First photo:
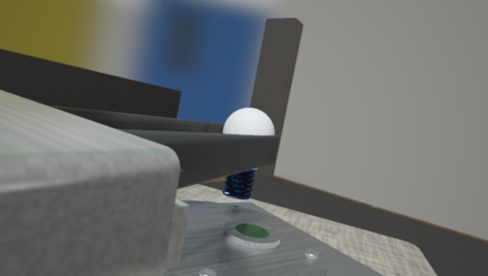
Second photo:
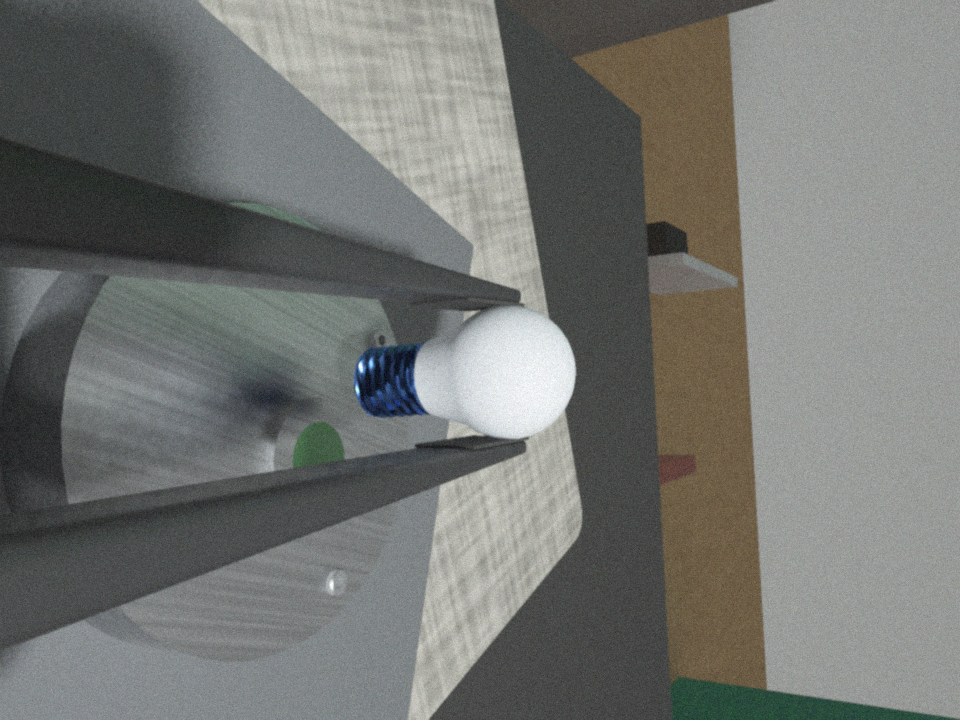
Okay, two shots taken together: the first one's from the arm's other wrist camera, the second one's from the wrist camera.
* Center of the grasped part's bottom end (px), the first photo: [236, 195]
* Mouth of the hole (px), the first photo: [252, 230]
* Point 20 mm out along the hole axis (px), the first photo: [259, 193]
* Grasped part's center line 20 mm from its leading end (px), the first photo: [243, 160]
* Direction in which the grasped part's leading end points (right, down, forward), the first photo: [-0.20, 0.98, 0.02]
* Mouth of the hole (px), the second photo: [319, 459]
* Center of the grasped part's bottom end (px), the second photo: [373, 382]
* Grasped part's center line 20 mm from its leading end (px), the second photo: [446, 377]
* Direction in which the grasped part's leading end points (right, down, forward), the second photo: [-0.88, 0.08, 0.47]
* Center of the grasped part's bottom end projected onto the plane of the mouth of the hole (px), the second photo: [333, 385]
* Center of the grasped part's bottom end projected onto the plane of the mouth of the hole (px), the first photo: [232, 217]
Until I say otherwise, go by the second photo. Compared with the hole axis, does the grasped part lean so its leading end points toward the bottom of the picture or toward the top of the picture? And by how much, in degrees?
Down, 1 degree
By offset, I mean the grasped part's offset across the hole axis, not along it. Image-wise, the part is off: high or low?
High
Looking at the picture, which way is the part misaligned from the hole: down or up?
Up
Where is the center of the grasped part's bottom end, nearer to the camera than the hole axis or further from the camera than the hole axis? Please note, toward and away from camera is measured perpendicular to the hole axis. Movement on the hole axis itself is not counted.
Further
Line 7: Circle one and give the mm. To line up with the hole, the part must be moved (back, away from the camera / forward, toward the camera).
Forward, toward the camera, 5.1 mm
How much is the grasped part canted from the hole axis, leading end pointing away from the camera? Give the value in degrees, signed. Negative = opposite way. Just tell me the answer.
-3
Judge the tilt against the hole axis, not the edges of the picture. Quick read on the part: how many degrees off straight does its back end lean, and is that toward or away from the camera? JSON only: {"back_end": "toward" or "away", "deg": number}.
{"back_end": "away", "deg": 3}
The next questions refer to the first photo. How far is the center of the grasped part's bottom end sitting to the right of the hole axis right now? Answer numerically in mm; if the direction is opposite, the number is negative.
-12.1
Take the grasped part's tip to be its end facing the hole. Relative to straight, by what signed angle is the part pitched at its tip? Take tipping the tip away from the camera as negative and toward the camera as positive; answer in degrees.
+3°
